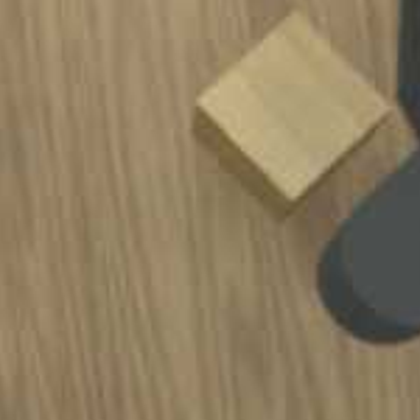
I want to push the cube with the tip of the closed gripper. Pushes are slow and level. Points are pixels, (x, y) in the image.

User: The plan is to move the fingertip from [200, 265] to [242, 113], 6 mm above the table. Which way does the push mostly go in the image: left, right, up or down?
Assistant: up

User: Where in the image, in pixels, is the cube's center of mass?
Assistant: [287, 120]

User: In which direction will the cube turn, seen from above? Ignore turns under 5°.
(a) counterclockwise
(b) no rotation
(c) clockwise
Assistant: c
